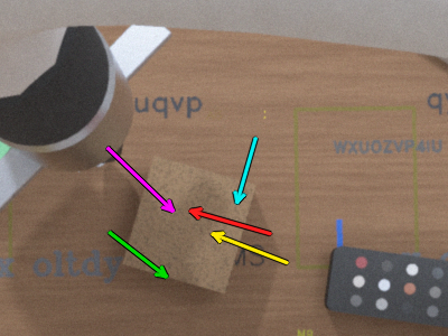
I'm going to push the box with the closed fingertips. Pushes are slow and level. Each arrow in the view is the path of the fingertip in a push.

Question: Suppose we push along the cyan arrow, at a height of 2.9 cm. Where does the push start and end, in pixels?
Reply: From (255, 138) to (237, 202)

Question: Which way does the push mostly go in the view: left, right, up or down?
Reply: down

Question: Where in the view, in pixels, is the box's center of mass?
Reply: (191, 227)

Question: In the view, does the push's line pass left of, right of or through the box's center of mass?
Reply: Right of it

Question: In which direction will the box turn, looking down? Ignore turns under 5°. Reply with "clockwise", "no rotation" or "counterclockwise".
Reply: clockwise
